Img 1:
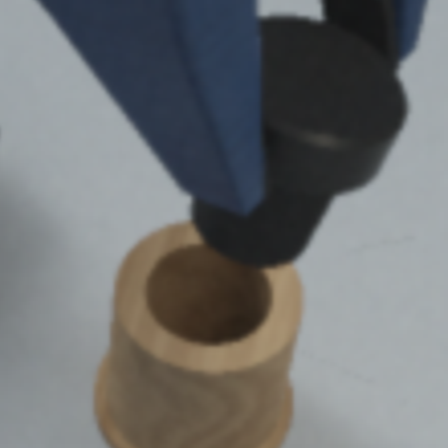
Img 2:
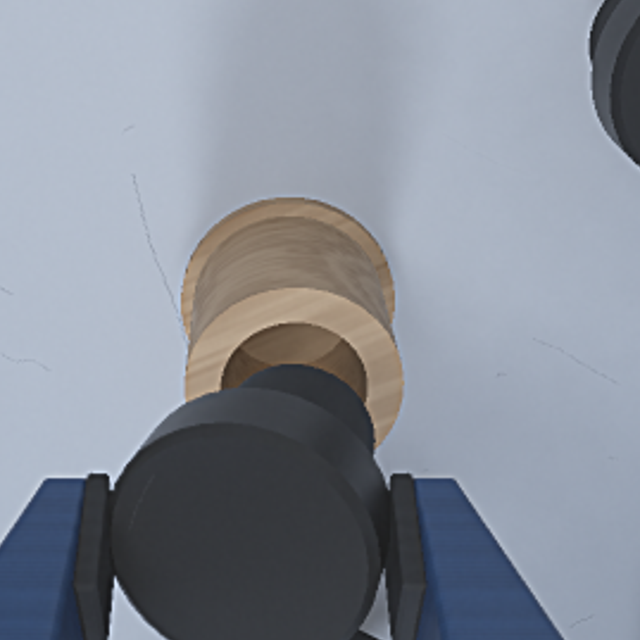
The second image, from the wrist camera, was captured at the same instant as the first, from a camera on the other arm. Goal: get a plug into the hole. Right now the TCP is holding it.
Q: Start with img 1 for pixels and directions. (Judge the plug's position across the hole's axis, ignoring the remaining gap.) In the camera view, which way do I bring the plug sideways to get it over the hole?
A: To the left

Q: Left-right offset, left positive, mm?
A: -4 mm

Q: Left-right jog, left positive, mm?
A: 4 mm

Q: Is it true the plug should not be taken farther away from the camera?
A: No

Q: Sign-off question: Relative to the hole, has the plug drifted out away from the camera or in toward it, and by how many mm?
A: In toward the camera, 2 mm

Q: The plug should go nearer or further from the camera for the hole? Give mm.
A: Further, 2 mm.

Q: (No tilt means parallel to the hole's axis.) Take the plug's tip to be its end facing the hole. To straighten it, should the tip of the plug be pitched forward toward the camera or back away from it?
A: The tip should be pitched back away from the camera.

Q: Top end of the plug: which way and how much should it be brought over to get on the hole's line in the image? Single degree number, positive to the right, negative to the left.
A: -11°

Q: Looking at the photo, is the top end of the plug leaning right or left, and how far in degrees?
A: Right, 11°

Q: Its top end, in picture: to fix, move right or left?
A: left
